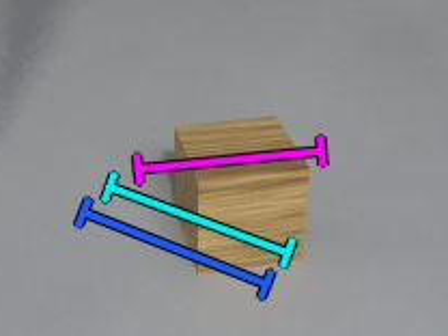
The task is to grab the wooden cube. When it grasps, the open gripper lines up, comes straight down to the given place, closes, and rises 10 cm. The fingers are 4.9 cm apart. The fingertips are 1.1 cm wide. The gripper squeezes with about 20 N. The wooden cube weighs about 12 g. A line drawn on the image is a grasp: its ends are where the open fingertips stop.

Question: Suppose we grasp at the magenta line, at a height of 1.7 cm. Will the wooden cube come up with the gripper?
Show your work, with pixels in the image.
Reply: Open fingertips: (138, 169) and (321, 151)
Way in: clear.
The fingers overlap it by 1.0 cm from their tips.
Width at the pads: 2.6 cm
Once gripped, the pads press on it head-on.
Weight: about 12 g
Center of mass: (238, 192), 1.1 cm horizontally from the middle of where it's gripped
The pads can hold that.
Answer: Yes
